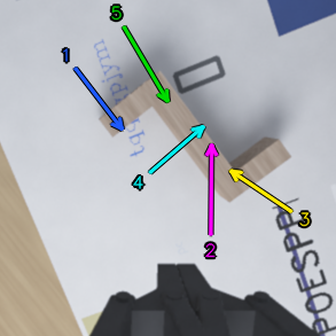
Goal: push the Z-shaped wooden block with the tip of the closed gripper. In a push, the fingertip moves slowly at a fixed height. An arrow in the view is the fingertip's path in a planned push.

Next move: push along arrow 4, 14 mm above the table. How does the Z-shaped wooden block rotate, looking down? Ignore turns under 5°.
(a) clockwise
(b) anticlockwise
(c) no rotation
c
